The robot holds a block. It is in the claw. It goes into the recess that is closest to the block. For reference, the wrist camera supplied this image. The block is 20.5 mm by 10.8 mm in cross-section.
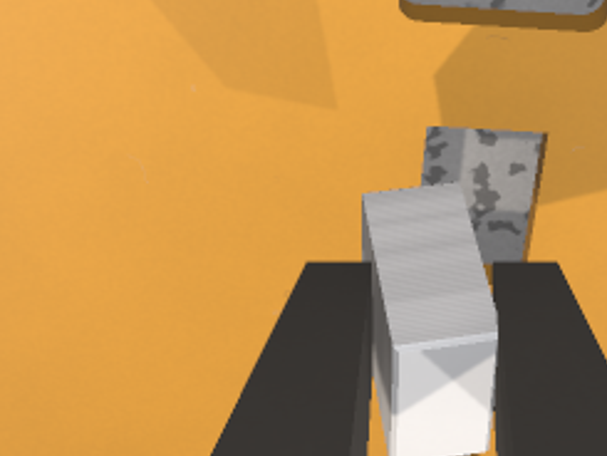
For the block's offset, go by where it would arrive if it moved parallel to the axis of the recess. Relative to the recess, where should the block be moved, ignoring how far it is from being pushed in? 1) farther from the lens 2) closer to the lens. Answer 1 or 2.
1

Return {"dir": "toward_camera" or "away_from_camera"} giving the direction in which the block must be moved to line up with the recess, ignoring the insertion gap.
{"dir": "away_from_camera"}

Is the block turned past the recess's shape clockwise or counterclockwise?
counterclockwise

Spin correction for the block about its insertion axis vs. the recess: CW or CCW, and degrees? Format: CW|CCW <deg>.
CW 4

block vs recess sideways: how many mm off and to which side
8 mm, left

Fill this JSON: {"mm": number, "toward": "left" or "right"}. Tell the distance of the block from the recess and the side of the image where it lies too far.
{"mm": 8, "toward": "left"}

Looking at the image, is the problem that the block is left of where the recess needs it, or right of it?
It's left of it.

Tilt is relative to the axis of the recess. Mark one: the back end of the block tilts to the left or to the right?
right

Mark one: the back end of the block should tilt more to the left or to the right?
left

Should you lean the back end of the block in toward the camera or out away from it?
toward
